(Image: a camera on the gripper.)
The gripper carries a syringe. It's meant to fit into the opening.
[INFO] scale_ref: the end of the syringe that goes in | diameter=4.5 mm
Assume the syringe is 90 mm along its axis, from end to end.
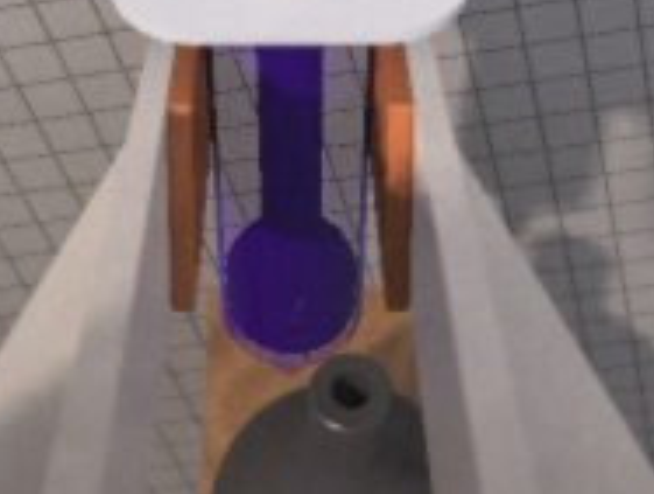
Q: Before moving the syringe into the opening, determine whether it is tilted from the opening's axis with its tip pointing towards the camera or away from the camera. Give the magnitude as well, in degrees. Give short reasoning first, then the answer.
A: If it were straight, the syringe would be seen about 30° from end-on
It's seen about 28° from end-on
Its tail end leans 30 - 28 = 2° towards the camera, so its tip points away from the camera
Final answer: 2° away

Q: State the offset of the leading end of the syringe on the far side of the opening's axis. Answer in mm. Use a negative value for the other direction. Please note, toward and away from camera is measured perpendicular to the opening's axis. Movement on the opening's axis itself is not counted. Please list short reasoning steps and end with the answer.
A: Tip at (292, 361), opening at (350, 390)
Gap along the axis ≈ 0.2 mm
Pushed straight in, it lands at (292, 361)
Its miss has a component of 26.5 px away from the camera
Scale that way ≈ 7.5 px/mm
Offset = 26.5 / 7.5 = 3.5 mm
Final answer: +3.5

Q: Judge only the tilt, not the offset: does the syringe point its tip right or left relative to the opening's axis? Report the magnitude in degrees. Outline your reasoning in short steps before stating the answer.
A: Tip at (292, 361)
50 mm back along its center line: (290, 117)
If it were straight, that would be at (291, 103)
The difference has a component of 0.4 px left
At about 9.68 px/mm, that's 0.4 / 9.68 = 0.0 mm
Its tail end leans asin(0.0 / 50) = 0° that way
Final answer: 0°
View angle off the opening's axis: 29°
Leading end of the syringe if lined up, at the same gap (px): (350, 389)
